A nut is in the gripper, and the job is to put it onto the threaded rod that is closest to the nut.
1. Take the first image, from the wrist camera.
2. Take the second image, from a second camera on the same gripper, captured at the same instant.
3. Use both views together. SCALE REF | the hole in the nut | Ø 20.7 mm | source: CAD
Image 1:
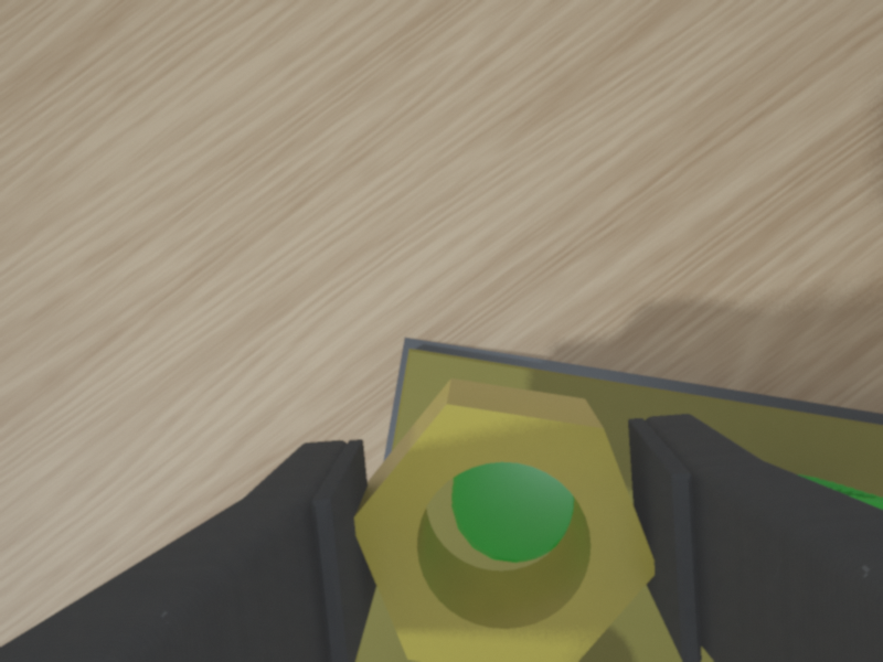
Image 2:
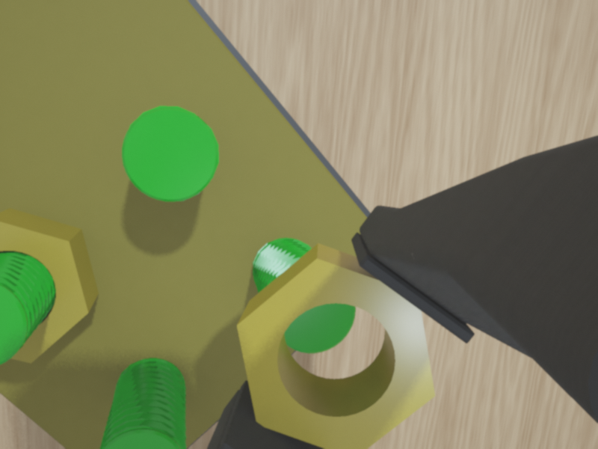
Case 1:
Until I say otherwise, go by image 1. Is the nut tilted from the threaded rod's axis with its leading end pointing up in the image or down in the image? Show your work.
Leading end at (499, 499)
10 mm back along its center line: (501, 525)
If it were straight, that would be at (492, 508)
The difference has a component of 17.0 px down in the image
At about 7.98 px/mm, that's 17.0 / 7.98 = 2.1 mm
Its back end leans asin(2.1 / 10) = 12° that way, so its leading end points up in the image
Final answer: Up
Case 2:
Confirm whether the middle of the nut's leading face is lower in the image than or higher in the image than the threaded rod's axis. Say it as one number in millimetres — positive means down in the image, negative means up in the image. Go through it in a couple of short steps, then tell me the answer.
Leading end at (499, 499), threaded rod at (513, 498)
Gap along the axis ≈ 11.1 mm
Pushed straight on, it lands at (506, 491)
Its miss has a component of 7.0 px up in the image
Scale that way ≈ 6.65 px/mm
Offset = 7.0 / 6.65 = 1.1 mm
Final answer: -1.1
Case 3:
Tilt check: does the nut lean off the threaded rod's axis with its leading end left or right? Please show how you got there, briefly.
Leading end at (499, 499)
10 mm back along its center line: (501, 525)
If it were straight, that would be at (492, 508)
The difference has a component of 8.8 px right
At about 7.82 px/mm, that's 8.8 / 7.82 = 1.1 mm
Its back end leans asin(1.1 / 10) = 6° that way, so its leading end points left
Final answer: Left
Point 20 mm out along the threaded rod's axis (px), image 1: (501, 515)
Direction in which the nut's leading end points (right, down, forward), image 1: [0.04, -0.12, 0.99]
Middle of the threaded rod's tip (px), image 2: (315, 313)
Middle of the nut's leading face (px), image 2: (334, 330)
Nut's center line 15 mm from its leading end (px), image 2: (335, 356)
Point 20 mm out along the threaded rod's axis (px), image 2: (338, 348)
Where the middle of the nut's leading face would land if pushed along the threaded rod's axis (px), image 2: (321, 312)
